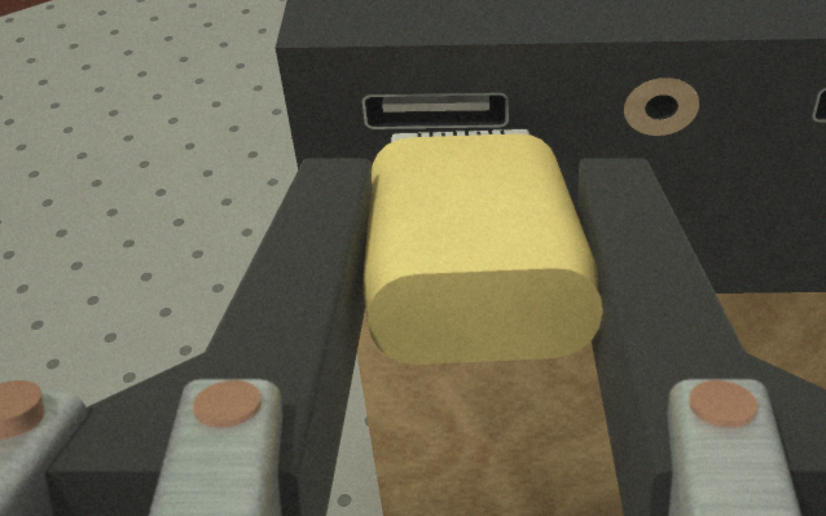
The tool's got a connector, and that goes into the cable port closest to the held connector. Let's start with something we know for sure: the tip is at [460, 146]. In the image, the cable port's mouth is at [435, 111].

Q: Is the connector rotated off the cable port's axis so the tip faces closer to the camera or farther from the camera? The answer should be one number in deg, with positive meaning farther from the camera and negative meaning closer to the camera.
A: 21

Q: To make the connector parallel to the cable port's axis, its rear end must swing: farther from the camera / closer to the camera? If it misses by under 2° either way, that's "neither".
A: farther

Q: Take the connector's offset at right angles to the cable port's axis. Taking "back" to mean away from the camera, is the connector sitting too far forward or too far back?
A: too far back

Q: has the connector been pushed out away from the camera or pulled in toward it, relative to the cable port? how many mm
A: pushed out away from the camera, 2 mm

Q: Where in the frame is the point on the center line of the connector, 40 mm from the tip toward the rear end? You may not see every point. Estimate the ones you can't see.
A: [482, 296]

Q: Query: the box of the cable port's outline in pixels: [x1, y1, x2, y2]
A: [364, 94, 505, 126]

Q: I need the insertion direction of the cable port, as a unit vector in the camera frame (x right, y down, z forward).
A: [0.00, -0.66, 0.75]

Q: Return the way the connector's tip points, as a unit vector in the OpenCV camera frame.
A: [-0.07, -0.35, 0.93]

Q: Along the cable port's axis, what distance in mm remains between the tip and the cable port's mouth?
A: 5 mm

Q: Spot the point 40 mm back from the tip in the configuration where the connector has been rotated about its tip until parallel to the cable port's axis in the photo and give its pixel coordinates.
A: [456, 406]

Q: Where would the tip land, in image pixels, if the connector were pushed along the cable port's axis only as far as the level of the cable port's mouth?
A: [461, 122]
